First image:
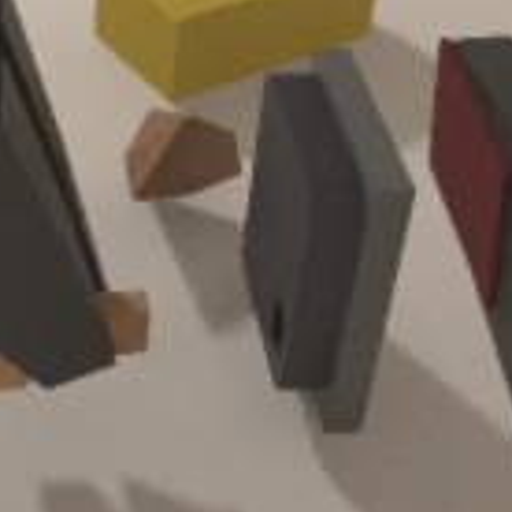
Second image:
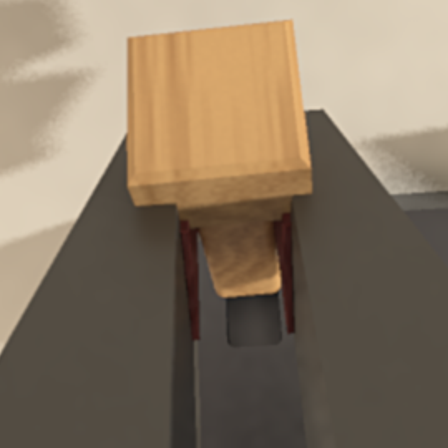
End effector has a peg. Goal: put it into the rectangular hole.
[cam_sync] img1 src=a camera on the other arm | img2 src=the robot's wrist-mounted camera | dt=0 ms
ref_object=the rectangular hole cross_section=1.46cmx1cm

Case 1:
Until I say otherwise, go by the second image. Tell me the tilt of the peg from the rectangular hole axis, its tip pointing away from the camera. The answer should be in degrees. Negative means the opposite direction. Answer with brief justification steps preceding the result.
If it were straight, the peg would be seen about 22° from end-on
It's seen about 23° from end-on
Its rear end leans 23 - 22 = 1° further from the camera, so its tip points nearer to the camera
So: -1

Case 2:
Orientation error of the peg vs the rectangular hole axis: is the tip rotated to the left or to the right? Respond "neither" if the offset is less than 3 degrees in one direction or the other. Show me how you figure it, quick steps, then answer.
Tip at [245, 251]
30 mm back along its center line: [226, 158]
If it were straight, that would be at [235, 161]
The difference has a component of 9.4 px to the left
At about 7.9 px/mm, that's 9.4 / 7.9 = 1.2 mm
Its rear end leans asin(1.2 / 30) = 2° that way, so its tip points to the right
So: neither

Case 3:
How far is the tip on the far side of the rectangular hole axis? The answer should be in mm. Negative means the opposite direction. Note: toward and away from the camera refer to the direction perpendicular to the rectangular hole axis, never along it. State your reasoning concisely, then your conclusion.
The second image: tip at [245, 251], rectangular hole at [252, 307]
The first image: tip at [146, 321], rectangular hole at [277, 325]
Let g be the gap along the axis, d the offset away from the second image's camera, and s the offset to the right in the second image
s ≈ -0.2 mm
In the second image it looks 8.3 mm out along the axis: 0.33 g + 0.95 d = 8.3
In the first image it looks 33.6 mm out along the axis: 0.97 g + 0.16 d + 0.17 s = 33.6
Solving: g = 35.3 mm, d = -3.5 mm
So: -3.5
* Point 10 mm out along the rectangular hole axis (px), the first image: [240, 326]
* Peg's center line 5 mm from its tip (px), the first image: [127, 322]
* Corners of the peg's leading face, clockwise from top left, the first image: [145, 291], [150, 313], [147, 350], [142, 327]
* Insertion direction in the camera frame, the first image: [0.99, -0.01, 0.10]
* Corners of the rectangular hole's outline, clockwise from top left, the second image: [223, 270], [276, 267], [282, 344], [227, 347]
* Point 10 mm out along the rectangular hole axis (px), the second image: [250, 288]
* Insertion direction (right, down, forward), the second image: [0.07, 0.52, 0.85]
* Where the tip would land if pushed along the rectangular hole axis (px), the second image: [253, 324]
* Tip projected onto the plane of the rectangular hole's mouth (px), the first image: [279, 316]
